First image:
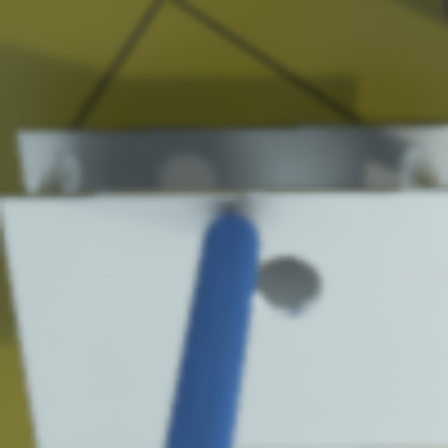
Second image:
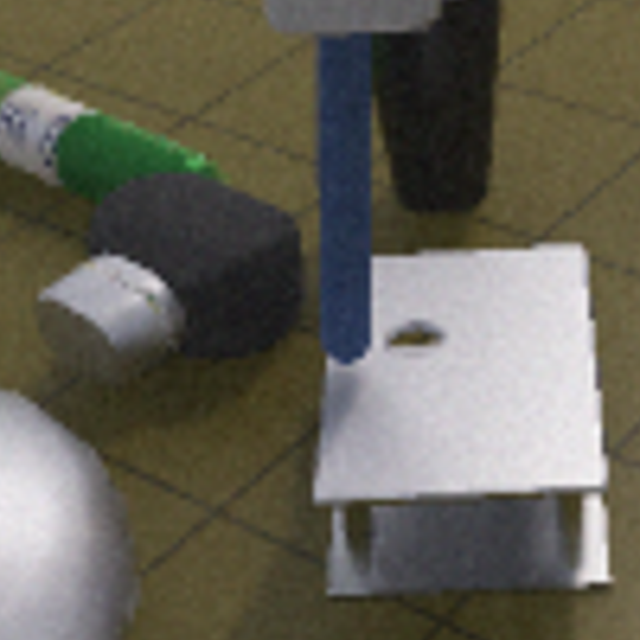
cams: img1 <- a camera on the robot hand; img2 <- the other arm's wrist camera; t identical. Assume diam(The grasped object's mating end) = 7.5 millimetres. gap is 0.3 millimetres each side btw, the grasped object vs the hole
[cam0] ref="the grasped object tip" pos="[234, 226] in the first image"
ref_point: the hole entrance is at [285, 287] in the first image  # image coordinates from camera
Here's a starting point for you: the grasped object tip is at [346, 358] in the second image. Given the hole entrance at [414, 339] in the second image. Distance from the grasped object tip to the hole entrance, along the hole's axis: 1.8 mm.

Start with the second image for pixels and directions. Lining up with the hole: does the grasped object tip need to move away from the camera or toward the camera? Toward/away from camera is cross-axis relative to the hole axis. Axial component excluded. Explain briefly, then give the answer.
The second image: leading end at [346, 358], hole at [414, 339]
The first image: leading end at [234, 226], hole at [285, 287]
Let g be the gap along the axis, d the offset away from the second image's camera, and s the offset to the right in the second image
s ≈ -10.8 mm
In the second image it looks -1.8 mm out along the axis: 0.81 g + 0.59 d + 0.01 s = -1.8
In the first image it looks -6.8 mm across the axis (right is positive): 0.99 d + 0.15 s = -6.8
Solving: g = 1.7 mm, d = -5.2 mm
Answer: Away
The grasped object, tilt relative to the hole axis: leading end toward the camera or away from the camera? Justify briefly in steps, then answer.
If it were straight, the grasped object would be seen about 53° from end-on
It's seen about 49° from end-on
Its back end leans 53 - 49 = 4° toward the camera, so its leading end points away from the camera
Answer: Away
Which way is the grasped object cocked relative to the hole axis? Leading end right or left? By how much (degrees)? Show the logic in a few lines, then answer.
Leading end at [346, 358]
50 mm back along its center line: [344, 71]
If it were straight, that would be at [307, 61]
The difference has a component of 35.4 px right
At about 7.48 px/mm, that's 35.4 / 7.48 = 4.7 mm
Its back end leans asin(4.7 / 50) = 5° that way, so its leading end points left
Answer: Left, 5 deg
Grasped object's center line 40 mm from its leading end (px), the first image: [199, 440]
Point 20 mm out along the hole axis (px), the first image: [283, 373]
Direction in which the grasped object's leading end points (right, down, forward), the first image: [0.06, -0.69, 0.72]
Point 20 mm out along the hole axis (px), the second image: [404, 231]
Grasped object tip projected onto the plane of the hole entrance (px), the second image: [347, 367]
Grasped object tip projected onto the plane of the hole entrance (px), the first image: [234, 219]
